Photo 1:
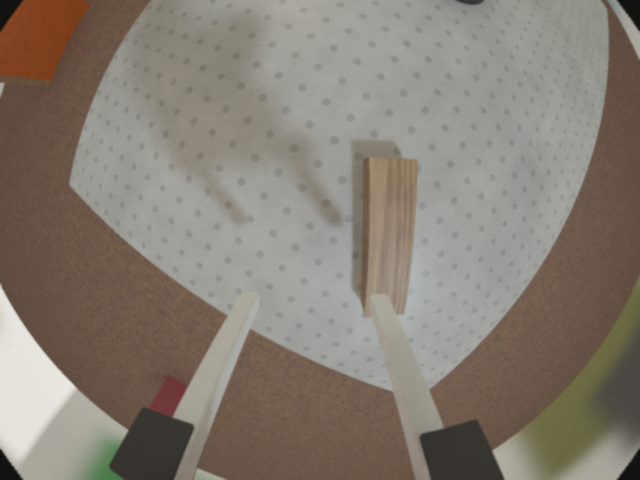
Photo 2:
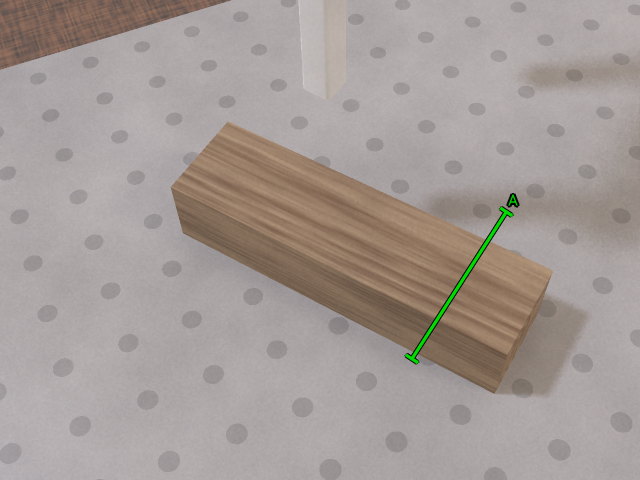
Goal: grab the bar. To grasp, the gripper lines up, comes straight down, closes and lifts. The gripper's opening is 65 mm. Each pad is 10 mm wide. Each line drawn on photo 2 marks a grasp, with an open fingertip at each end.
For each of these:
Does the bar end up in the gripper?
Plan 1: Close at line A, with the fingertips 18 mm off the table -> Yes
